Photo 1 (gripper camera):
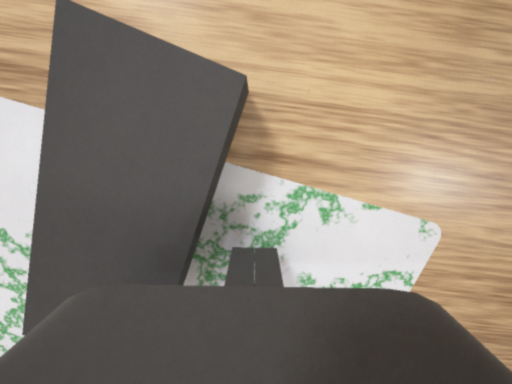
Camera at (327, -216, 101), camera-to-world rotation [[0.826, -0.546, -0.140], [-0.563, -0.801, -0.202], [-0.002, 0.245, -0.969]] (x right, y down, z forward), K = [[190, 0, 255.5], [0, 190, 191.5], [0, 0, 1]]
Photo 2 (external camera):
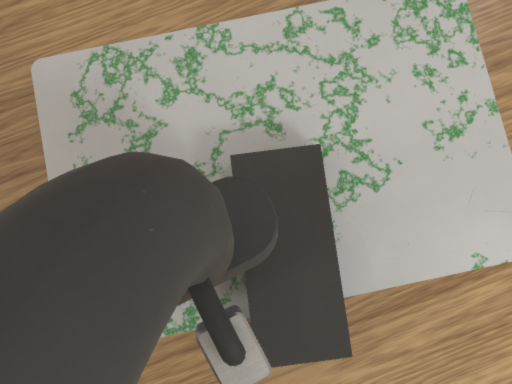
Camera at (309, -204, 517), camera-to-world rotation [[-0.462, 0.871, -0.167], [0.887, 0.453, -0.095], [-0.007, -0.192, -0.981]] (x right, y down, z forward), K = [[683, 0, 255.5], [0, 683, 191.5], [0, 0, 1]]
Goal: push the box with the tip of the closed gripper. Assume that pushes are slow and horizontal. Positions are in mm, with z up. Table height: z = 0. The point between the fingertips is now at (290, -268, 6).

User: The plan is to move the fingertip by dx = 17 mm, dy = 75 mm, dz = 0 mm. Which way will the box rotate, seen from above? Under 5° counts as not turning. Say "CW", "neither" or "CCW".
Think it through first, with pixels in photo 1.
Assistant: The push goes from (254, 260) to (195, 127).
In photo 1, it goes mostly up.
The center of mass is at (131, 218). Projected to the push's height, it's at (138, 213).
The push's line passes right of the center of mass.
Pushing up, right of the center of mass, turns it counterclockwise.
Answer: CCW

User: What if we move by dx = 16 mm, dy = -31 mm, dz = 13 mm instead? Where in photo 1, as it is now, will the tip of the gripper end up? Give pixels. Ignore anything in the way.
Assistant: (312, 303)

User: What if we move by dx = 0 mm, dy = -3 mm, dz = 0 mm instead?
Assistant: (257, 264)
